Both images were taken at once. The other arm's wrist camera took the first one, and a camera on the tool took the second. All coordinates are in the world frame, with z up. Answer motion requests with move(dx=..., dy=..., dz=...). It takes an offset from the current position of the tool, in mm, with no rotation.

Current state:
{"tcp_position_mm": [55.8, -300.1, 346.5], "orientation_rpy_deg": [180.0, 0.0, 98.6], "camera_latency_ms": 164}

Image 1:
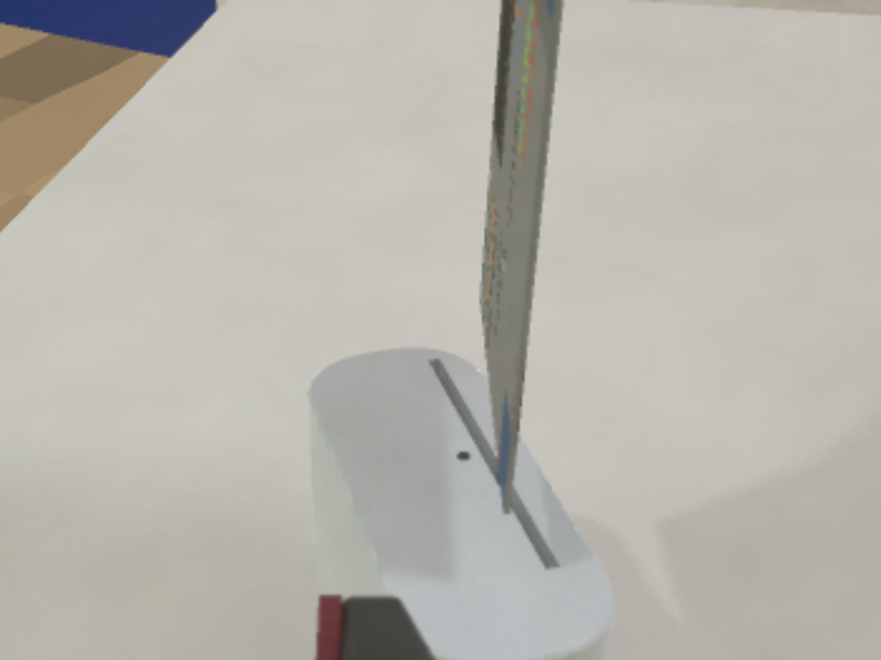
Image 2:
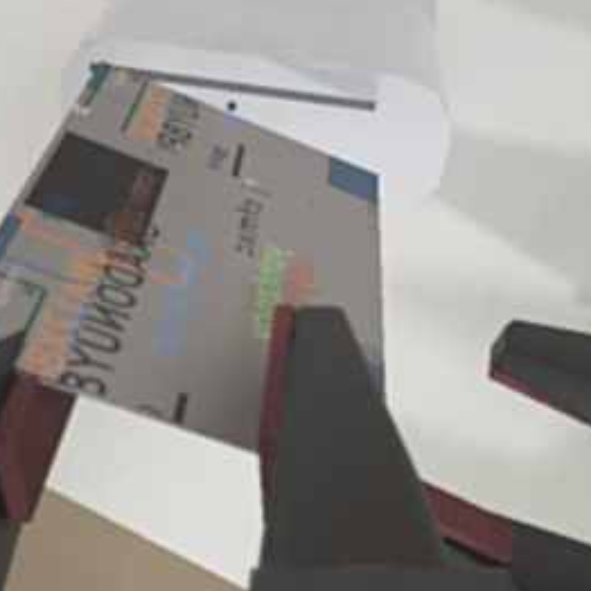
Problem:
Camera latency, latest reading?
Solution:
164 ms
